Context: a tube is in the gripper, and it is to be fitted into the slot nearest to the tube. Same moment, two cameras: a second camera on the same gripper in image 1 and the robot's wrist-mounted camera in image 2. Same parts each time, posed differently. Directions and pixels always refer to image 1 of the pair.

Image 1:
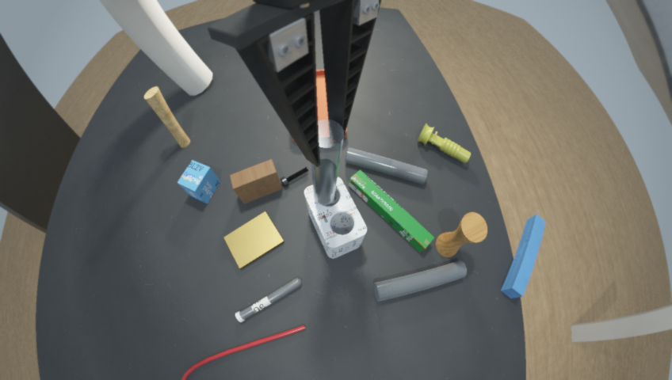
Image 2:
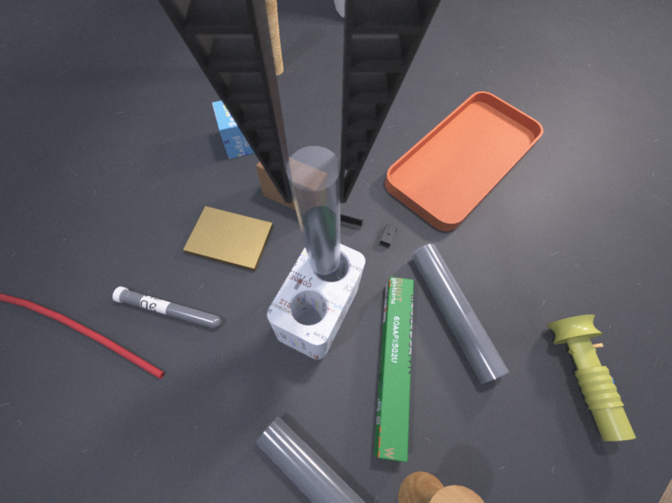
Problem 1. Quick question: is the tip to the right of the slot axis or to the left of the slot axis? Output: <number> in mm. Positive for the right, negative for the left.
-5
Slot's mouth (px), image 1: [328, 195]
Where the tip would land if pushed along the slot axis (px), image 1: [324, 197]
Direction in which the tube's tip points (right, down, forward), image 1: [-0.06, 0.37, 0.93]

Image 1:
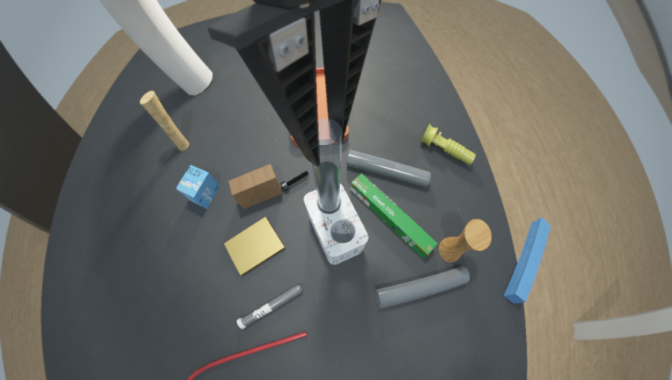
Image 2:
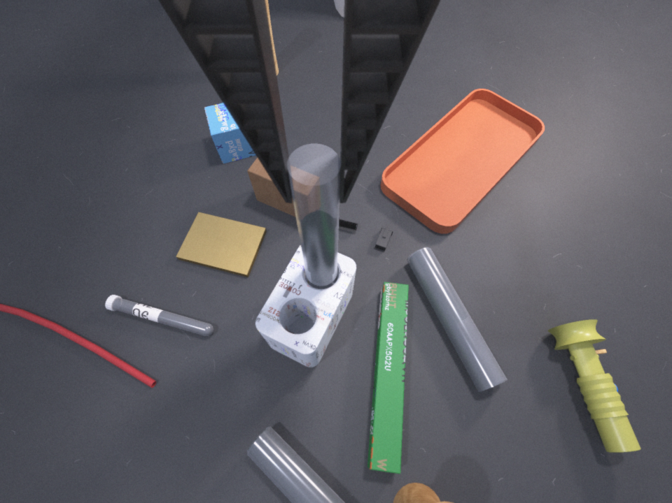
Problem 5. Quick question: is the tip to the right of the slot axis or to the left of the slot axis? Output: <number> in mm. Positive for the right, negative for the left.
0
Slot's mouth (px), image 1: [329, 202]
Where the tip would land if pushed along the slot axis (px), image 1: [329, 202]
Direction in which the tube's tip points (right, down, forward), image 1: [0.00, 0.43, 0.90]

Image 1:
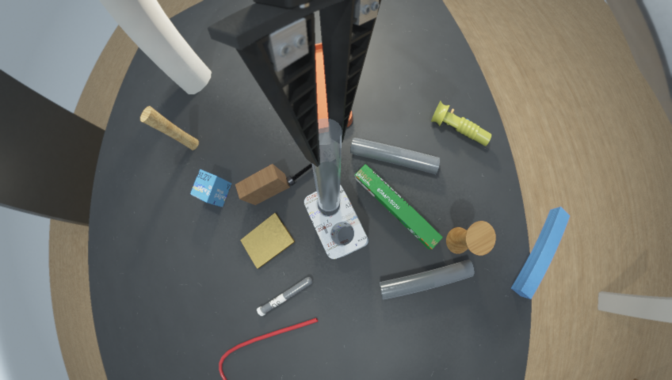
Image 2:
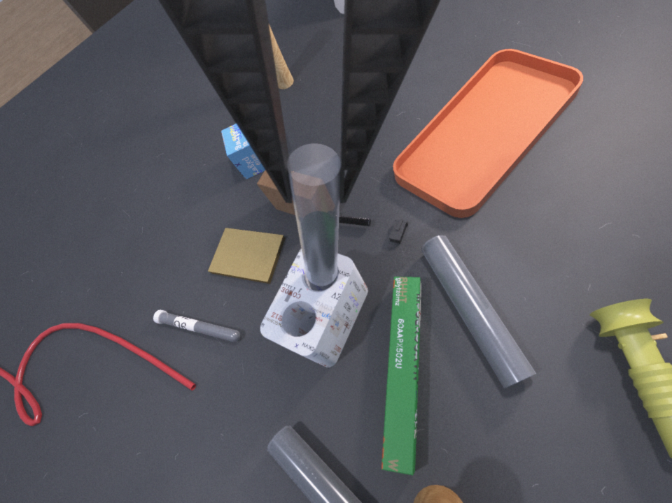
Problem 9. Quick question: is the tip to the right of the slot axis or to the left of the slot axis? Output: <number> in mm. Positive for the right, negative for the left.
2
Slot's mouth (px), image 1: [328, 204]
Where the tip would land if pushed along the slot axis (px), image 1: [329, 202]
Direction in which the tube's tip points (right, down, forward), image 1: [0.00, 0.43, 0.90]

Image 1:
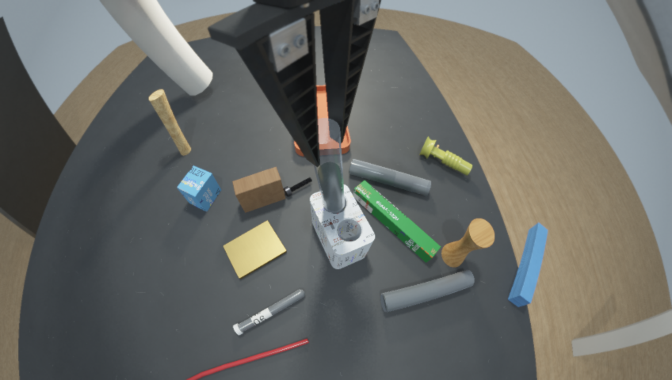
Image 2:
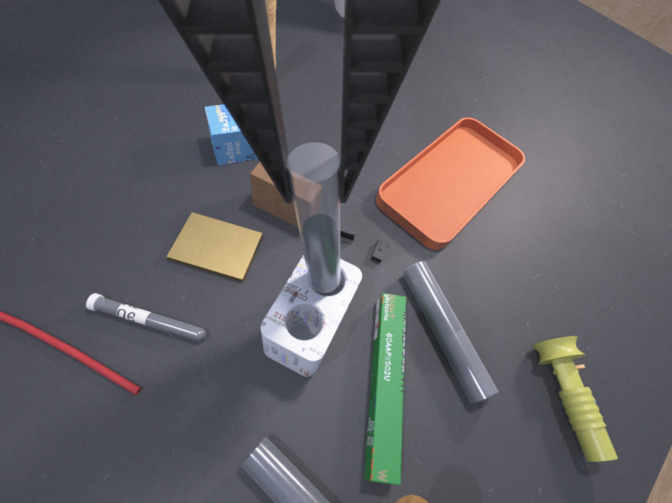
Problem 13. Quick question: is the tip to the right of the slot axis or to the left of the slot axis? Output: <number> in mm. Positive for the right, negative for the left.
-1
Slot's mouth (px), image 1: [335, 202]
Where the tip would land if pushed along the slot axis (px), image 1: [334, 204]
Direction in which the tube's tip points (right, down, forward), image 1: [0.06, 0.45, 0.89]

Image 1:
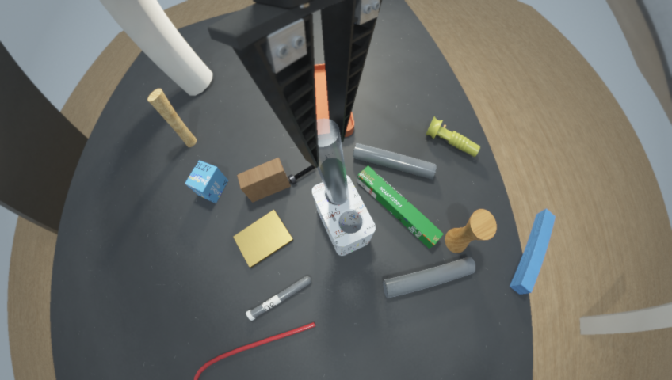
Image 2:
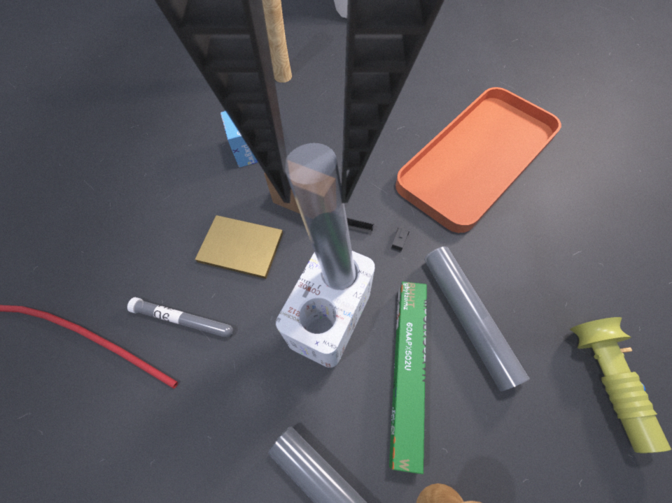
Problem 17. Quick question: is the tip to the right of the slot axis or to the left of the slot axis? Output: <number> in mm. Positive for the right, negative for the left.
3
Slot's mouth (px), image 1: [336, 193]
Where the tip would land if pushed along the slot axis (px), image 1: [338, 195]
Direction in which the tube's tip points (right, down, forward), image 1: [0.10, 0.36, 0.93]
